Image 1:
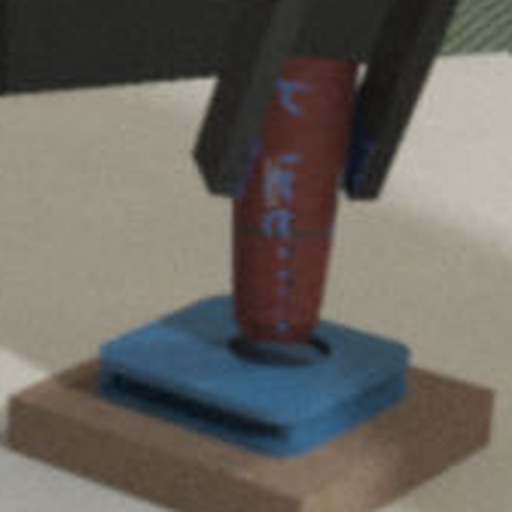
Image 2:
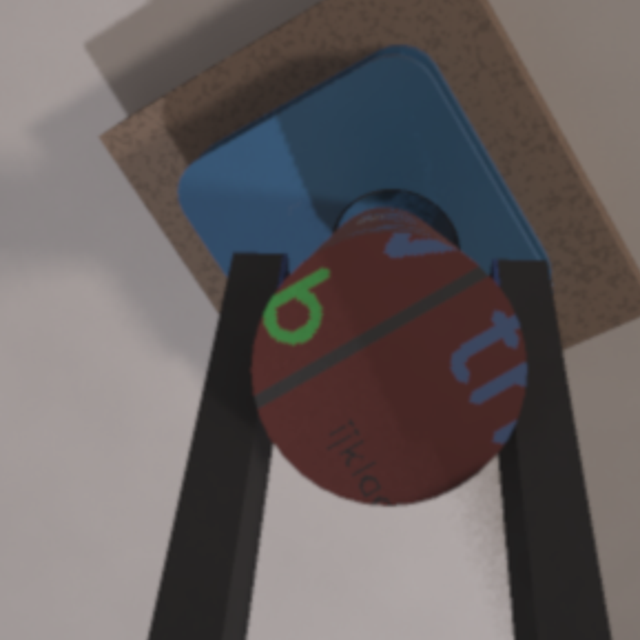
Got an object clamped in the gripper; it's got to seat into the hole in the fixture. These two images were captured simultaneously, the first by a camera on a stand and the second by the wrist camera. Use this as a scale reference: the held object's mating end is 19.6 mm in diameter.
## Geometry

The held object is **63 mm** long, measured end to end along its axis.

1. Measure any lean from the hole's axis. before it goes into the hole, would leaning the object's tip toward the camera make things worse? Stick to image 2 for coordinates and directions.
no
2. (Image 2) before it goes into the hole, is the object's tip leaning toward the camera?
no
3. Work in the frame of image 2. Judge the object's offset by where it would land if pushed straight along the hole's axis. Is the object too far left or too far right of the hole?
left
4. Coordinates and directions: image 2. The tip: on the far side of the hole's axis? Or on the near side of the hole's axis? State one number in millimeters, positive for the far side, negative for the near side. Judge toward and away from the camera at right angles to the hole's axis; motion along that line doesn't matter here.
1.2
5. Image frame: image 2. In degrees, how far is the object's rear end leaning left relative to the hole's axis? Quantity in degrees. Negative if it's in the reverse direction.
-4
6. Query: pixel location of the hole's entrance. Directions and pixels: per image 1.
(279, 347)
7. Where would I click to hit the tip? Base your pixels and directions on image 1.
(274, 341)
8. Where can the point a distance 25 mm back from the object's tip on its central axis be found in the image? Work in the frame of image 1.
(282, 231)
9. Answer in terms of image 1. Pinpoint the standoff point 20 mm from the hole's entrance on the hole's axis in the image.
(284, 265)
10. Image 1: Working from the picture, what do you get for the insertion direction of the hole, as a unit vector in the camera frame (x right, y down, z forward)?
[0.00, 0.90, 0.44]
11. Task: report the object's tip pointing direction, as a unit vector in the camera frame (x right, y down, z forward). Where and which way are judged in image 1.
[-0.06, 0.99, 0.15]
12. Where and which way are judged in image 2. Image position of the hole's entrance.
(394, 250)
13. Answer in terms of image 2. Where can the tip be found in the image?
(384, 259)
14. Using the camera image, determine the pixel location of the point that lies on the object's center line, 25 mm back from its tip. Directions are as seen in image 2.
(385, 290)
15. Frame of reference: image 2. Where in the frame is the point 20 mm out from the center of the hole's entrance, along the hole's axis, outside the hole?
(379, 304)
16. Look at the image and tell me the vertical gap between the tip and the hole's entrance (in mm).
2.2
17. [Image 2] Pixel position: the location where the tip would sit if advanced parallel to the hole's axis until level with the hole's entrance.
(385, 253)
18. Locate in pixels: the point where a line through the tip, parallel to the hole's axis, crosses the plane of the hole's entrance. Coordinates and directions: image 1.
(273, 349)
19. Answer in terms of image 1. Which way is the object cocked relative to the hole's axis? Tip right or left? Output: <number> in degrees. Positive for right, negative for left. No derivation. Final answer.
-1
